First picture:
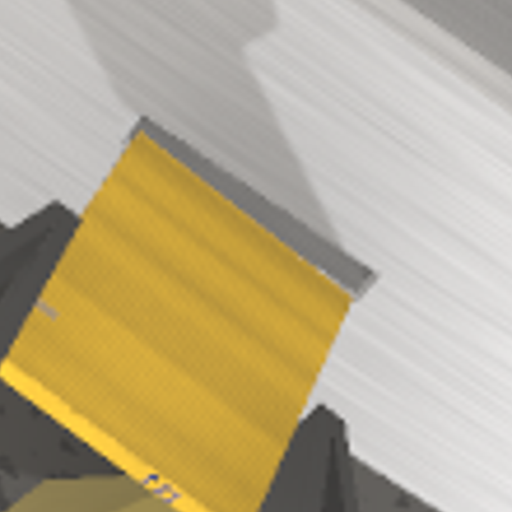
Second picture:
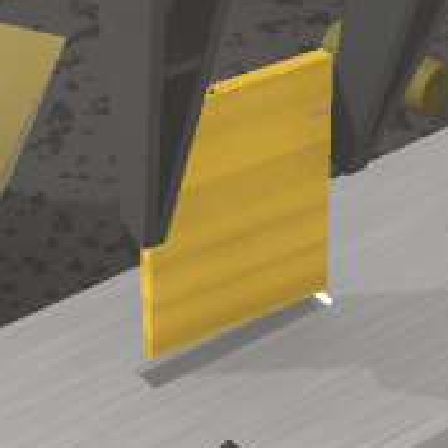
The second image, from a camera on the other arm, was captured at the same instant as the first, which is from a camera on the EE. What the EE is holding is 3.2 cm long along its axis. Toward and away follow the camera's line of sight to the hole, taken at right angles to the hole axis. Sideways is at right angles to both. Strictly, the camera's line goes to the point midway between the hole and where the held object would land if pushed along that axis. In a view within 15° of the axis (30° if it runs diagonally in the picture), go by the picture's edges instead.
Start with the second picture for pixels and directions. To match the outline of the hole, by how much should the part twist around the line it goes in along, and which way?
Anticlockwise, 4°.
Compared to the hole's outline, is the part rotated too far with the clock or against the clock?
with
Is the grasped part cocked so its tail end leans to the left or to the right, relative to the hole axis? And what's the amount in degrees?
left, 1°
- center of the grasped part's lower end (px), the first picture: [241, 221]
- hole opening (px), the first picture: [247, 208]
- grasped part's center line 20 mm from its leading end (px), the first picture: [165, 357]
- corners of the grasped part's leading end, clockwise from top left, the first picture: [140, 129], [354, 296], [341, 309], [128, 143]
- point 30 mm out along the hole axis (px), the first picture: [141, 413]
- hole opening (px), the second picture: [235, 334]
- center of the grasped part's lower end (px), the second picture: [237, 320]
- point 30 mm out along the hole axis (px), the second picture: [239, 119]
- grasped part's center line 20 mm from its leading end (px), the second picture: [237, 173]
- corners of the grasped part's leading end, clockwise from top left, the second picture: [143, 350], [316, 281], [327, 290], [152, 360]
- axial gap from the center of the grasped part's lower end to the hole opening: 2 mm
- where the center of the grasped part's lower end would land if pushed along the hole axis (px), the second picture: [236, 335]
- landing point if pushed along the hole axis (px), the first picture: [248, 207]
